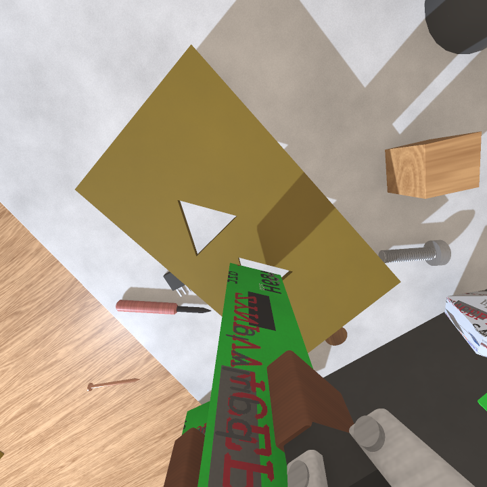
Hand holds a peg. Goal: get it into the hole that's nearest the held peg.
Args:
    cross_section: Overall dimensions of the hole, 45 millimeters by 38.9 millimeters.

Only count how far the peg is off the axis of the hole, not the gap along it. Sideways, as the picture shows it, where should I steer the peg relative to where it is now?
Further right

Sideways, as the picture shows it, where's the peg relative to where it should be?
Too far left

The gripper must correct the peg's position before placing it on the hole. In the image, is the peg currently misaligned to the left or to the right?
To the left

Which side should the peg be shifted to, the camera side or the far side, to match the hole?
The far side, 5.7 mm.

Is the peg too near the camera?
Yes

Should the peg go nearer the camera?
No
